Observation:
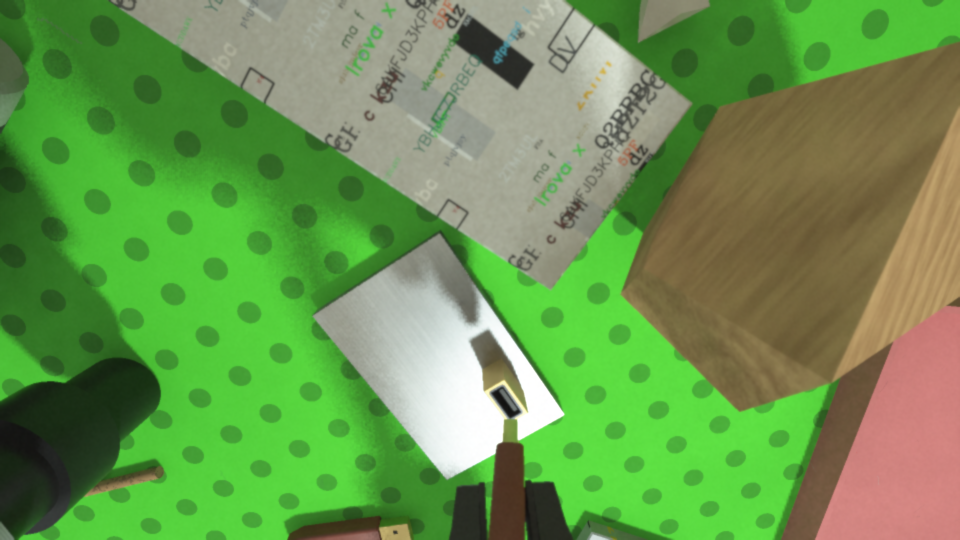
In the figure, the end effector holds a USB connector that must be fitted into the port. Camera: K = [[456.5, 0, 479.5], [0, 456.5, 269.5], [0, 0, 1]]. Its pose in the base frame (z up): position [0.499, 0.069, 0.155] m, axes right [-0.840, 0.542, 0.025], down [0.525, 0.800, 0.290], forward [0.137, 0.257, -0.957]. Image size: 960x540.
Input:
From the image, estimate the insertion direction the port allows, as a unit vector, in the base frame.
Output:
[0.00, 0.00, -1.00]

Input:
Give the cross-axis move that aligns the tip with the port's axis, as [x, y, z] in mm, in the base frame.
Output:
[0.0, 0.1, 0.0]

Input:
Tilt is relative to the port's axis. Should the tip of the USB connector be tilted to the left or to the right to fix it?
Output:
The tip should be tilted to the left.

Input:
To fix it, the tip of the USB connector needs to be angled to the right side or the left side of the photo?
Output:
It needs to be angled to the left side.

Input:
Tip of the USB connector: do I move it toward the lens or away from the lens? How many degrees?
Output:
Toward the lens, 2°

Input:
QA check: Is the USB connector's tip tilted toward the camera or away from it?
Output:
The tip is tilted 2° away from the camera.

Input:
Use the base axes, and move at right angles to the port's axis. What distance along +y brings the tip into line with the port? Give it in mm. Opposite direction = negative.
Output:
0.1

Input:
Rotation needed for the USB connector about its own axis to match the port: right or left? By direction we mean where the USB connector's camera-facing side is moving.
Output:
left

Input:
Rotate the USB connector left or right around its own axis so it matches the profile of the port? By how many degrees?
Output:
left, 31°

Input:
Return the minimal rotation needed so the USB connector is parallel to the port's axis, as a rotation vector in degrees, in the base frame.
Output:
[-4, -5, 0]
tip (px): [510, 435]
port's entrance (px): [506, 402]
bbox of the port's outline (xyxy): [490, 385, 521, 419]
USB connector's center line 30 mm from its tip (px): [508, 514]
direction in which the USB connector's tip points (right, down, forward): [0.08, -0.28, 0.96]
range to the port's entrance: 16.1 cm
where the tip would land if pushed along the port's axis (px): [506, 402]
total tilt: 6°
